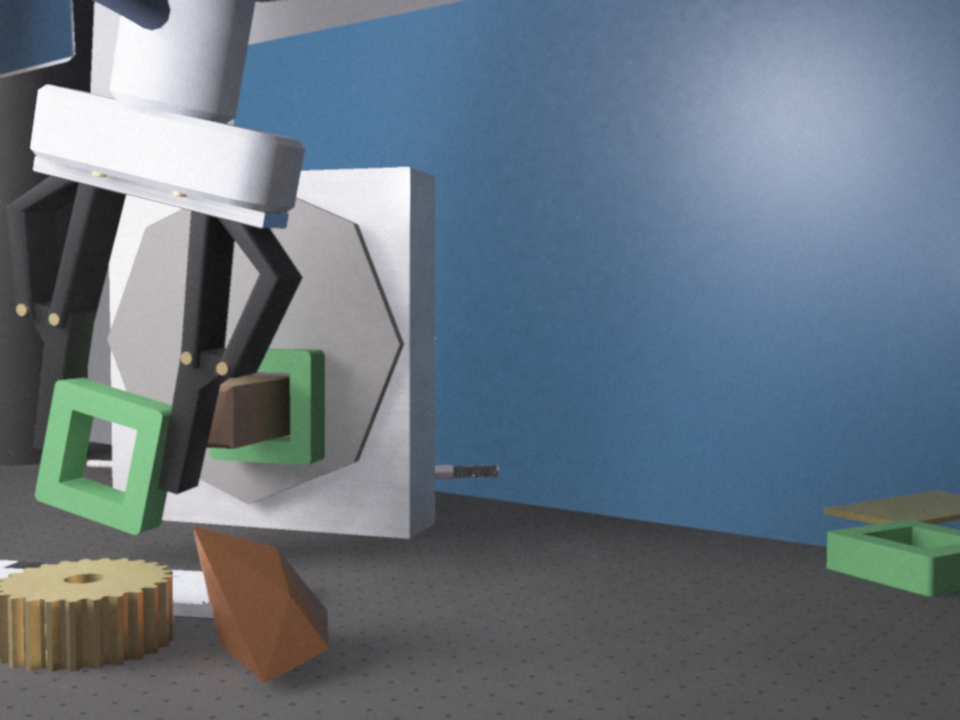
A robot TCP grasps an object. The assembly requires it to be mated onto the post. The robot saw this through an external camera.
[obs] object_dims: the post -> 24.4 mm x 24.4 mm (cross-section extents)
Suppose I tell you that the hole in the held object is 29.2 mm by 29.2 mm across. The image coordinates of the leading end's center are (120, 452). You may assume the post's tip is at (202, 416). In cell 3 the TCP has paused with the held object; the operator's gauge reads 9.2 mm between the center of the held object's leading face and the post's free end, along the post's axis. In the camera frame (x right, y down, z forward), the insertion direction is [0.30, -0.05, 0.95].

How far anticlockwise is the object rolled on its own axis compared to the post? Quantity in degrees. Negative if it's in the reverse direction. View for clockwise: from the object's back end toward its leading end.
-13
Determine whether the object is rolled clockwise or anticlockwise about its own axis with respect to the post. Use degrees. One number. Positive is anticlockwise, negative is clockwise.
-13
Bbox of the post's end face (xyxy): [179, 389, 226, 444]
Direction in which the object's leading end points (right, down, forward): [0.30, -0.05, 0.95]
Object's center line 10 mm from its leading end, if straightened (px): (104, 455)
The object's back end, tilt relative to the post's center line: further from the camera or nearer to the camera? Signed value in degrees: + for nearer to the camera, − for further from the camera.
0
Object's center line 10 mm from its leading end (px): (104, 455)
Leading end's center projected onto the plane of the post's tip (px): (134, 448)
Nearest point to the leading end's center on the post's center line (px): (189, 419)
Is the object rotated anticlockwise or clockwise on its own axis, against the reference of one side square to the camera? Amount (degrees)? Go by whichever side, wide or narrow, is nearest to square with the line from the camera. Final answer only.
27 degrees clockwise
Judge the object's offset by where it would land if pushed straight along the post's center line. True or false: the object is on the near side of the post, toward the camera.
False
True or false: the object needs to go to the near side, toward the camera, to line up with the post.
True
